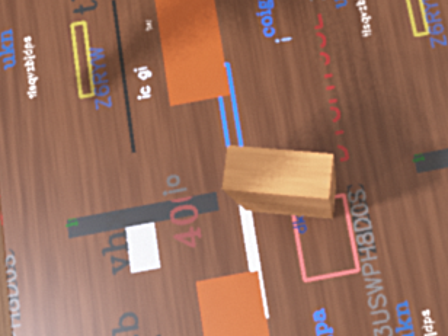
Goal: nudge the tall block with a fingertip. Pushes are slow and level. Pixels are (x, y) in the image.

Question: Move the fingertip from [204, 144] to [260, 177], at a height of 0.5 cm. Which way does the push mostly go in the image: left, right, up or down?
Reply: right

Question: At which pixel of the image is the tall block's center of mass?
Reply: [285, 185]

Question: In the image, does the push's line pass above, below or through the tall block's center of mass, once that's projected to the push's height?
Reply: Through it

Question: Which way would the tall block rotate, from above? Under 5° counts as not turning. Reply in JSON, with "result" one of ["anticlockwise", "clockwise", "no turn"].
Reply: {"result": "no turn"}
